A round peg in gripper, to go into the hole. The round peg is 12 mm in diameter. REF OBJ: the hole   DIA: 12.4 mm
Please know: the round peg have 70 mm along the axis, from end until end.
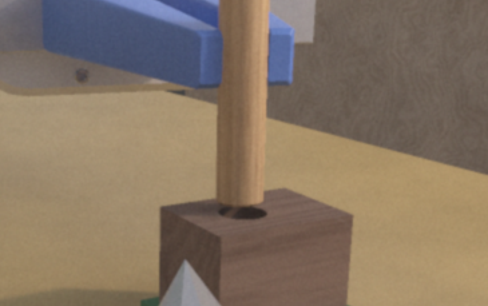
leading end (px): (239, 202)
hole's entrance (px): (242, 212)
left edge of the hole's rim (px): (218, 212)
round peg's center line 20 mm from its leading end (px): (241, 122)
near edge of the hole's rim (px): (242, 220)
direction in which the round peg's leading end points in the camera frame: [0.00, 0.95, 0.30]
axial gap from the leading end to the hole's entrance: 2.2 mm
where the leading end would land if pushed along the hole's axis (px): (239, 210)
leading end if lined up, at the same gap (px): (243, 204)
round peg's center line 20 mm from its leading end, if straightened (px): (242, 123)
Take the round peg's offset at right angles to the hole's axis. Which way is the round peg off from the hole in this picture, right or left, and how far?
Left, 1.0 mm
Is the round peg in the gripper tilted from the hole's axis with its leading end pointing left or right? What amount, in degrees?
1° right
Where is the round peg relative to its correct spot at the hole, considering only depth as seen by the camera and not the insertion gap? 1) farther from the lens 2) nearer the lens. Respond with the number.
1
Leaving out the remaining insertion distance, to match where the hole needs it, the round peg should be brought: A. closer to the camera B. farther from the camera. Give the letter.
A
